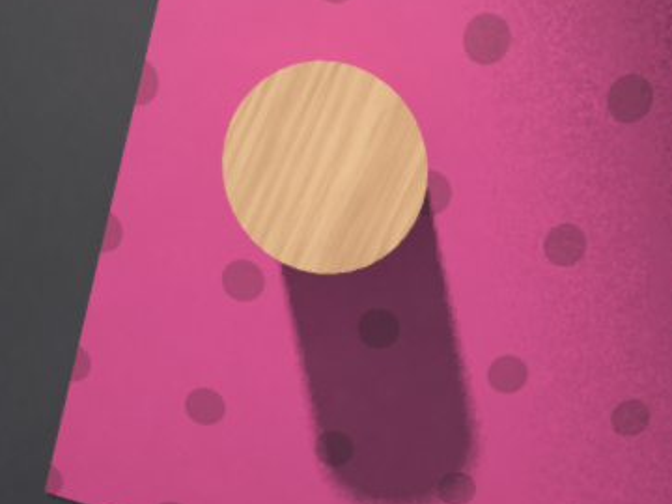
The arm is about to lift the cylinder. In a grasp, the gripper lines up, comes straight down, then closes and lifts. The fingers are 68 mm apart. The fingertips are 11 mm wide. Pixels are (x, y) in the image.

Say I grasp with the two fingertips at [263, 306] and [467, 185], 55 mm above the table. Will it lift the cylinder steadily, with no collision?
No
